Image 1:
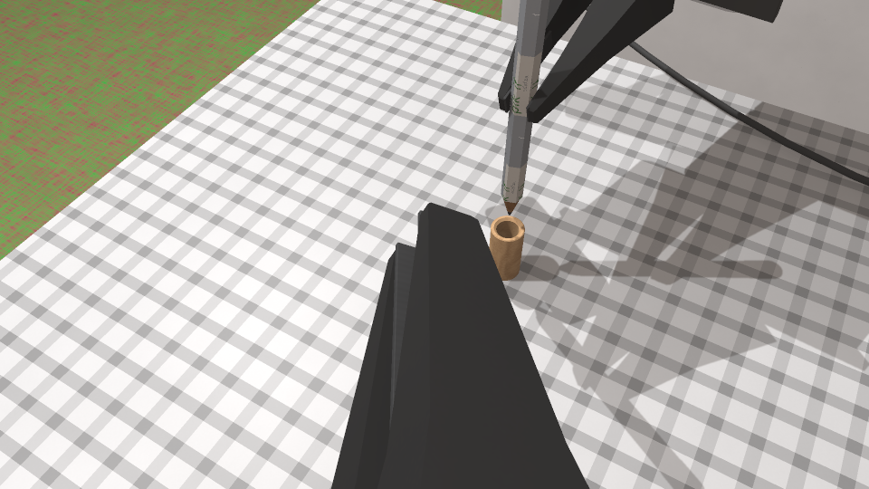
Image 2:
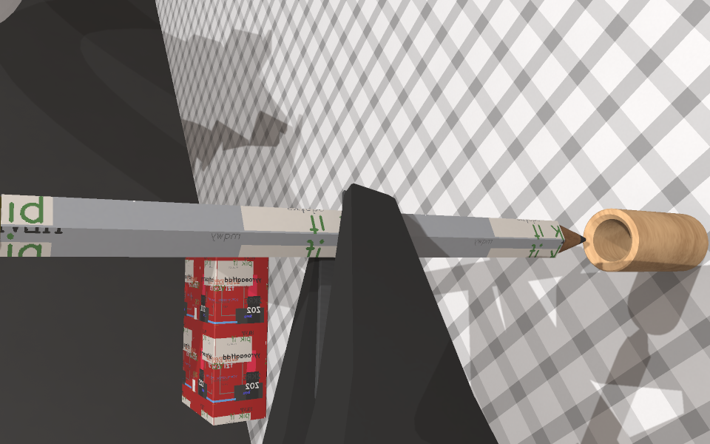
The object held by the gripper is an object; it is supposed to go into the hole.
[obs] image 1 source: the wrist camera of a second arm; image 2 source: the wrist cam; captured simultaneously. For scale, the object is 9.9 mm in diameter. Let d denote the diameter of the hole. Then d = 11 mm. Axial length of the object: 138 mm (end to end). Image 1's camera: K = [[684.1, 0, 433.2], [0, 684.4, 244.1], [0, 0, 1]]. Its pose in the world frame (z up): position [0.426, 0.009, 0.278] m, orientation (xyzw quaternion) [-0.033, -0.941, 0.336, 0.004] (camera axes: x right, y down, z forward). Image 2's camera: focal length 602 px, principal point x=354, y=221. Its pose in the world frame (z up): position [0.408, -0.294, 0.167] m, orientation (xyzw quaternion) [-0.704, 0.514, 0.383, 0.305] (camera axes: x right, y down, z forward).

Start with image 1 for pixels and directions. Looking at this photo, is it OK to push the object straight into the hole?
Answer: Yes. It's lined up and straight, so push it straight in.
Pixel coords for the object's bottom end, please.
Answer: x=509, y=214
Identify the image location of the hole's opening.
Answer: x=507, y=227
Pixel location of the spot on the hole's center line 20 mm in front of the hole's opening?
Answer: x=511, y=199
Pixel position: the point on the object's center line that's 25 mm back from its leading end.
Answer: x=513, y=176
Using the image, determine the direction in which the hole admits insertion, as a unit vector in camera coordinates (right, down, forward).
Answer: [0.01, 0.63, 0.77]
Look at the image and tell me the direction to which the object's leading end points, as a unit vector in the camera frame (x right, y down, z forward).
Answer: [0.01, 0.63, 0.78]
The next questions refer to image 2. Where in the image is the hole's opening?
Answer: x=608, y=240
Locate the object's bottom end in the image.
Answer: x=584, y=239
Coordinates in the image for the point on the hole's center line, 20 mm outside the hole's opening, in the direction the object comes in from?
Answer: x=555, y=238
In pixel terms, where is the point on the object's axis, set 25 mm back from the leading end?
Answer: x=511, y=237
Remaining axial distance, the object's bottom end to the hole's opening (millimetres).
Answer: 9 mm
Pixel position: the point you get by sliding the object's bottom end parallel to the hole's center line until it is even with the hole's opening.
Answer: x=608, y=240
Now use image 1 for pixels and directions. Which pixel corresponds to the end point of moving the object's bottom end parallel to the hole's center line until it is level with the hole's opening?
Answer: x=507, y=227
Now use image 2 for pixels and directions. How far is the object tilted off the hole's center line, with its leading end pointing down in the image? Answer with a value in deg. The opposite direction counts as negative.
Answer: 0
